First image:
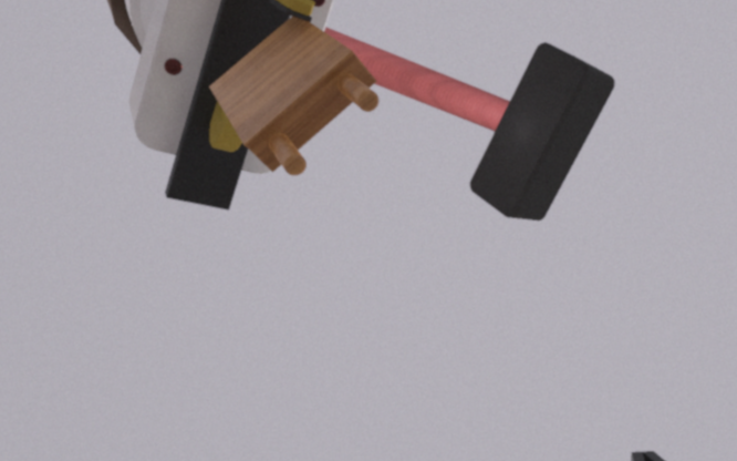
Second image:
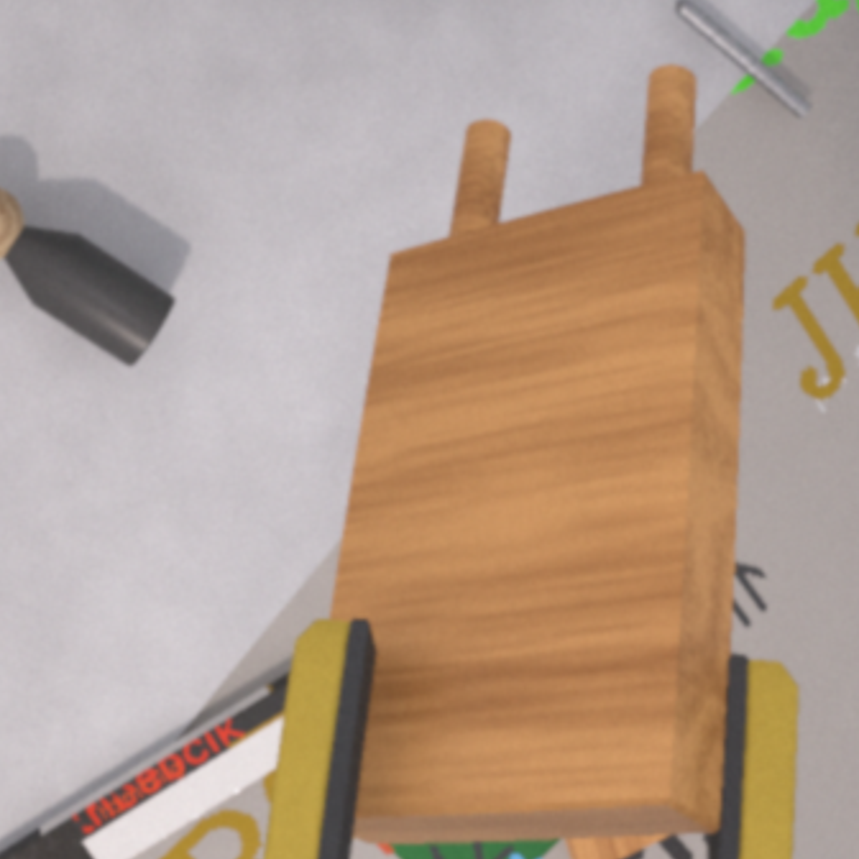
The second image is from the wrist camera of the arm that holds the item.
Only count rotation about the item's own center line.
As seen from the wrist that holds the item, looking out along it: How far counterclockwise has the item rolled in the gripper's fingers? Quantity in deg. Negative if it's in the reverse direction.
31

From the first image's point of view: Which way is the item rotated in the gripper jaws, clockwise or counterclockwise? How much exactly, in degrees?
clockwise, 31 degrees

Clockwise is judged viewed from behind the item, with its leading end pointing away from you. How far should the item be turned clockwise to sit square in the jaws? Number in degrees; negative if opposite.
31
